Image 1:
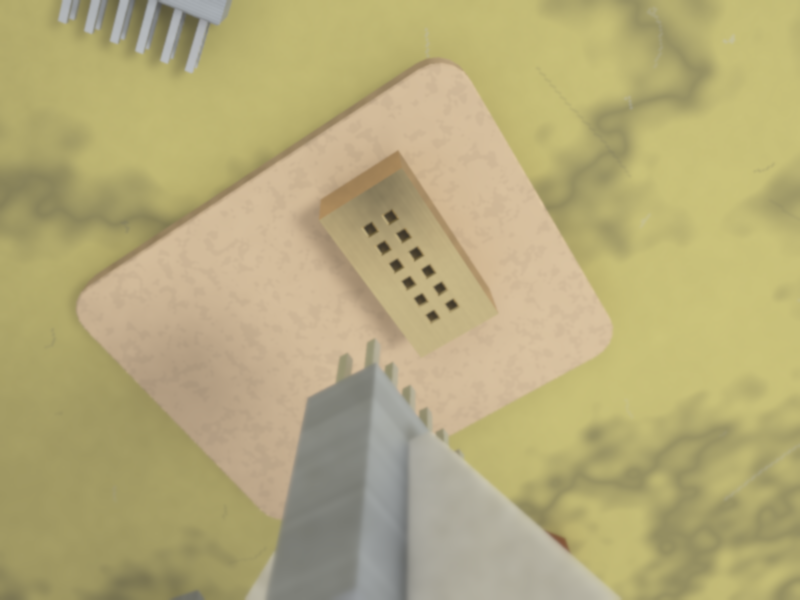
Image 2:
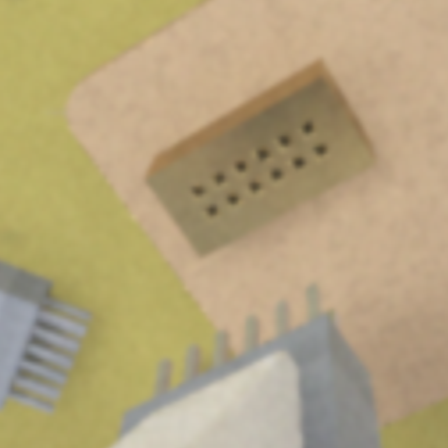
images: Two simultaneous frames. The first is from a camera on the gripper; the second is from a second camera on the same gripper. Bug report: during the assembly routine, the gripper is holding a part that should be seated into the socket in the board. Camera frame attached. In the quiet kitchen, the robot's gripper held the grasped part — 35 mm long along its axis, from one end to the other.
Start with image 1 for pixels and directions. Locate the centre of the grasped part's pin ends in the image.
(403, 407)

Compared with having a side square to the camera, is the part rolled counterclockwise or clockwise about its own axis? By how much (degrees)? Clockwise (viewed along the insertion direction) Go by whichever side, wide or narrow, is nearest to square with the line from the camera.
Counterclockwise, 34 degrees

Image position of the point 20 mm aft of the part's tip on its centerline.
(399, 545)

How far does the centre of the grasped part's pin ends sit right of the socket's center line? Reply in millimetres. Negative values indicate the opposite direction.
-4

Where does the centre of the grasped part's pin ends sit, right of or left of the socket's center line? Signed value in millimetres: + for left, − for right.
4

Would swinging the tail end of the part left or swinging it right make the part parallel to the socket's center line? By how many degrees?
Right, 5 degrees

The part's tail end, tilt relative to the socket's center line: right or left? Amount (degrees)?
Left, 5 degrees

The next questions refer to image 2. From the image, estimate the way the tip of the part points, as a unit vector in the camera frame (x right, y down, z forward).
[0.02, -0.49, 0.87]

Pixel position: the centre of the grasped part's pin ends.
(247, 338)

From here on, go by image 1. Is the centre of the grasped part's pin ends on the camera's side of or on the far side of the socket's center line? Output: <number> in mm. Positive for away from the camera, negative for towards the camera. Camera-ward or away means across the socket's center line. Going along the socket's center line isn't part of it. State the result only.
0

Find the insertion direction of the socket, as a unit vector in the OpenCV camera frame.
[-0.06, -0.45, 0.89]

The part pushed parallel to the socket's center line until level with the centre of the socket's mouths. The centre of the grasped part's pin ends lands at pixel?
(388, 272)

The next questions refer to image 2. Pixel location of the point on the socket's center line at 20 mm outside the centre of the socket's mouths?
(250, 239)

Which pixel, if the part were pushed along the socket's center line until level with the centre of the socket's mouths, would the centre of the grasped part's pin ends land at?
(262, 196)

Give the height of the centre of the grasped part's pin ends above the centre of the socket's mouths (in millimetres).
35 mm

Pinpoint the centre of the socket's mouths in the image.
(258, 172)

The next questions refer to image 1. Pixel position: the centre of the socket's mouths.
(412, 268)

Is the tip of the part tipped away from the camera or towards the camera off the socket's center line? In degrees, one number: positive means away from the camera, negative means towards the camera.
-1

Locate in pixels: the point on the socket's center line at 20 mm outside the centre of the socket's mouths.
(423, 335)
